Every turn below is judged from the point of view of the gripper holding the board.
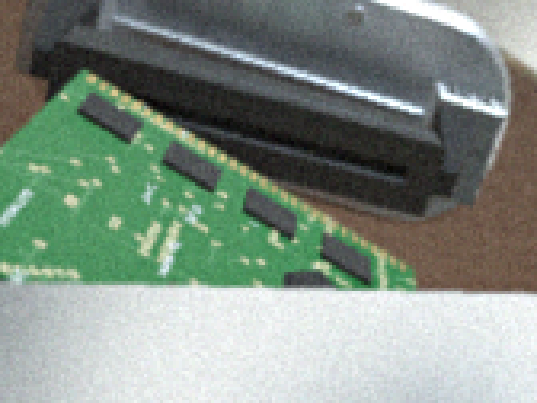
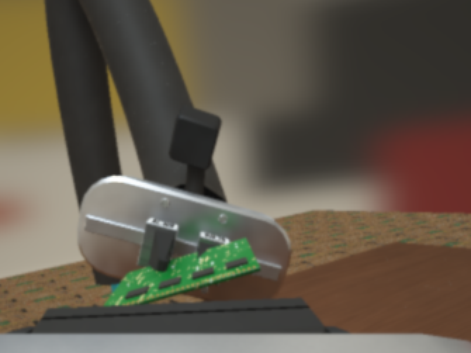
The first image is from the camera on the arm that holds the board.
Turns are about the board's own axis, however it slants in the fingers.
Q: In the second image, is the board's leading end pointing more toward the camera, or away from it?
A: Toward
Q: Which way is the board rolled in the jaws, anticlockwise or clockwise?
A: Clockwise
